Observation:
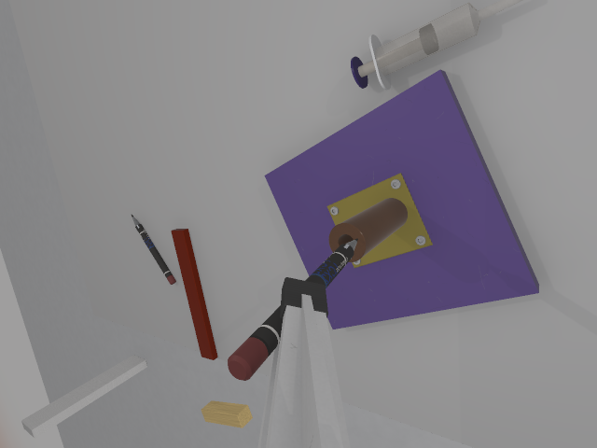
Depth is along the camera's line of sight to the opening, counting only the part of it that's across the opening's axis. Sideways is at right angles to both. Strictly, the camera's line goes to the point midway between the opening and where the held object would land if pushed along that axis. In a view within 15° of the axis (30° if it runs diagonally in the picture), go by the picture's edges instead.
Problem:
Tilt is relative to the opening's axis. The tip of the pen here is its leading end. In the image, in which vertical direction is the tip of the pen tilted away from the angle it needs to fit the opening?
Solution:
Up

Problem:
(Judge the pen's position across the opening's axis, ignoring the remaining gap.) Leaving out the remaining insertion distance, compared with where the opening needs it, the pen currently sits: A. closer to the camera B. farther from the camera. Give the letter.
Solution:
A

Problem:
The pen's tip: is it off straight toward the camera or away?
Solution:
Away, by 4°.

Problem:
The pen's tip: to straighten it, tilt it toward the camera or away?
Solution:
Toward, by 4°.
